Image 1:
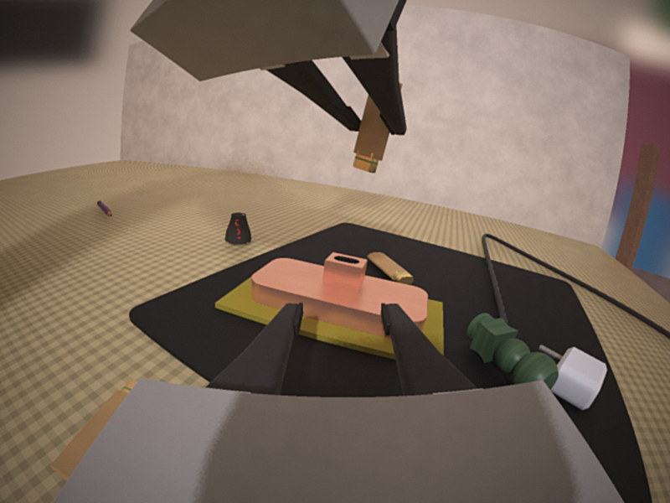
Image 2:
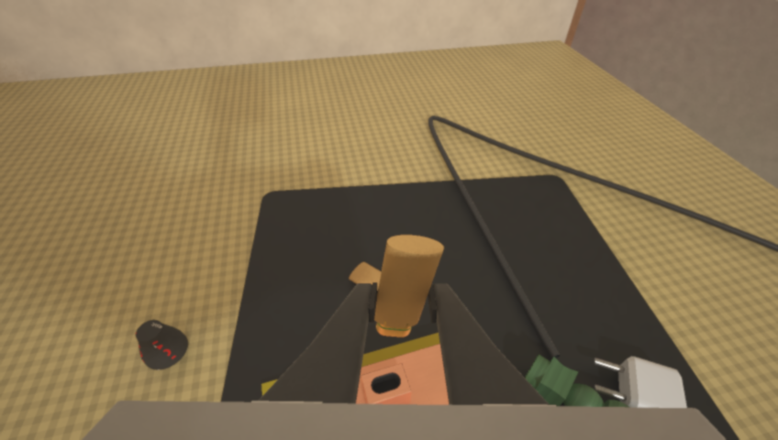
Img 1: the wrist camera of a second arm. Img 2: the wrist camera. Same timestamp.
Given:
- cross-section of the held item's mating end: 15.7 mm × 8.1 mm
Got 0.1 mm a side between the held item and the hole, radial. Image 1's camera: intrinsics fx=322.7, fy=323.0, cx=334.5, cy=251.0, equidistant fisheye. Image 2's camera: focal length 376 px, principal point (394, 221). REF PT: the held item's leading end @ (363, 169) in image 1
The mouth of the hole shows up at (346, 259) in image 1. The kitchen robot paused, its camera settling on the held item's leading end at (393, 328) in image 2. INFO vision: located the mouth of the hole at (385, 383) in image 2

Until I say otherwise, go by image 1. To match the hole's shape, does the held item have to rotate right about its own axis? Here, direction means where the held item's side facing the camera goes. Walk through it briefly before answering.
Across its tip, its midline runs from (354, 166) to (374, 173)
Matched to the hole, that would run from (352, 166) to (375, 173)
So it's rolled about 19° left
=> Yes
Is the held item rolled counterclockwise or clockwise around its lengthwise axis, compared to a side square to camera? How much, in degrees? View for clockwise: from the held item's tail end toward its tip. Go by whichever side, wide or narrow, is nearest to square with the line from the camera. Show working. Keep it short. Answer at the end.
Across its tip, its midline runs from (354, 166) to (374, 173)
Square to the camera, that would run from (352, 166) to (375, 172)
So it's rolled about 29° clockwise
=> 29° clockwise
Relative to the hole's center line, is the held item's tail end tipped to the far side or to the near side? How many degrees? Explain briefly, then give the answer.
If it were straight, the held item would be seen about 85° from end-on
It's seen about 83° from end-on
Its tail end leans 85 - 83 = 2° to the near side, so its tip points to the far side
=> 2° to the near side
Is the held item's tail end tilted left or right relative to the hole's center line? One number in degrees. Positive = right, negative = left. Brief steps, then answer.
Tip at (363, 169)
30 mm back along its center line: (376, 122)
If it were straight, that would be at (370, 121)
The difference has a component of 6.2 px right
At about 1.66 px/mm, that's 6.2 / 1.66 = 3.7 mm
Its tail end leans asin(3.7 / 30) = 7° that way, so its tip points left
=> 7
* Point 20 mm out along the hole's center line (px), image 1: (350, 231)
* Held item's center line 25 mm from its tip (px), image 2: (401, 297)
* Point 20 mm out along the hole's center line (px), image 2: (386, 368)
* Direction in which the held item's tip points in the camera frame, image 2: [-0.14, 0.72, 0.68]
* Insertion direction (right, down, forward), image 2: [-0.02, 0.70, 0.71]
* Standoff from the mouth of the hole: 60.4 mm
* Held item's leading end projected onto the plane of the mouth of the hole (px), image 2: (391, 381)
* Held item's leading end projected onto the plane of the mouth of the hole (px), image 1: (351, 260)
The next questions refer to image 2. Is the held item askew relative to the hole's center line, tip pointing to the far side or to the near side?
Near side
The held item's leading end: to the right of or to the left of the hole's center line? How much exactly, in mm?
3.2 mm right
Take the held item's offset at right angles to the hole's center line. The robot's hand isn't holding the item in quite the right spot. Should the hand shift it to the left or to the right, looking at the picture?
It should shift it to the left.
